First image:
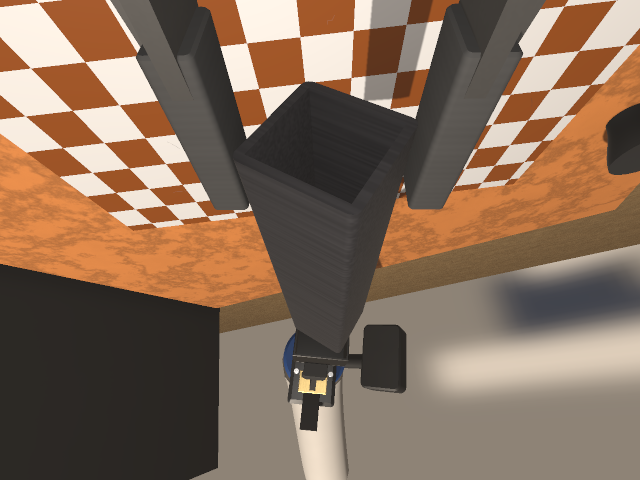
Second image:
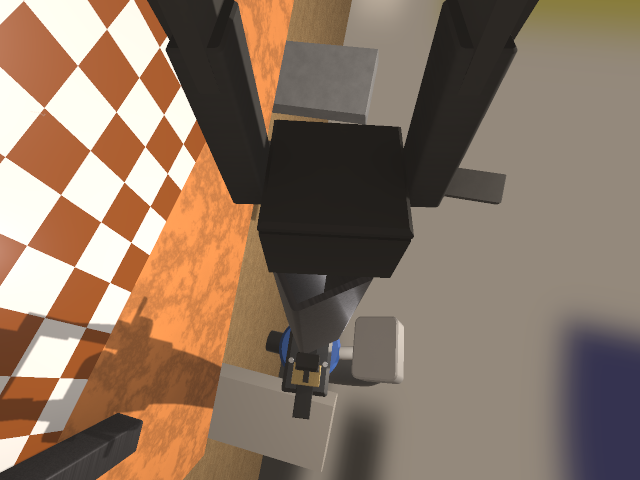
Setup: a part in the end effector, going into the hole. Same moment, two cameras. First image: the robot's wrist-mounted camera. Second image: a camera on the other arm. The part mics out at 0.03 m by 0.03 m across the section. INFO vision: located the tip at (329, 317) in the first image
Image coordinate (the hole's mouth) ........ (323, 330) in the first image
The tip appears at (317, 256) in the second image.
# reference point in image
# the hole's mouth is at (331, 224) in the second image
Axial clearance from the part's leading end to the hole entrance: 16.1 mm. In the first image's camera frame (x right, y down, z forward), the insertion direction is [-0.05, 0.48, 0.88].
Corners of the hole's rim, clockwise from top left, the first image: (301, 303), (349, 308), (346, 358), (295, 353)
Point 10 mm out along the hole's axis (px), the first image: (323, 326)
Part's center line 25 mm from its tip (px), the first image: (329, 303)
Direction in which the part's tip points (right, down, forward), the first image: [0.02, 0.49, 0.87]
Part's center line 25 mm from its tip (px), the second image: (316, 279)
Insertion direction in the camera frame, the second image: [0.04, -0.48, -0.88]
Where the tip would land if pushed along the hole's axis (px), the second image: (318, 231)
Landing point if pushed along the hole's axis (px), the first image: (327, 324)
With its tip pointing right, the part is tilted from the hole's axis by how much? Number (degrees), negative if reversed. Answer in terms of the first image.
4
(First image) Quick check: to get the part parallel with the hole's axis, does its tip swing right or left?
Left
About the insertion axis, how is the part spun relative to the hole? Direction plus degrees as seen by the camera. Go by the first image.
CW 26°
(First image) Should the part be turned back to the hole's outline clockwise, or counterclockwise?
counterclockwise
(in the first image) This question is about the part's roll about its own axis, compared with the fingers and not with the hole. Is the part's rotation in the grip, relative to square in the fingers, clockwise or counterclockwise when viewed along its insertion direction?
Clockwise
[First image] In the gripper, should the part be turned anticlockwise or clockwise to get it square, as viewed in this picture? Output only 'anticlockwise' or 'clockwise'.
anticlockwise
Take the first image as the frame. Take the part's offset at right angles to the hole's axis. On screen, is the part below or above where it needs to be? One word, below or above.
above
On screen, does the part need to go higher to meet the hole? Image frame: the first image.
No
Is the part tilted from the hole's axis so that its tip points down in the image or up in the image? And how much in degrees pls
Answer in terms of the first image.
1° down
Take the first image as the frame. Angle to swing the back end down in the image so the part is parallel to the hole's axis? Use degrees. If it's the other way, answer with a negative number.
1
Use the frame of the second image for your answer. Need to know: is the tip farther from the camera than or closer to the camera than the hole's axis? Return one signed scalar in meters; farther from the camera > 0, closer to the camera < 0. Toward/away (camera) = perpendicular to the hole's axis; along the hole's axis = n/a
-0.0027
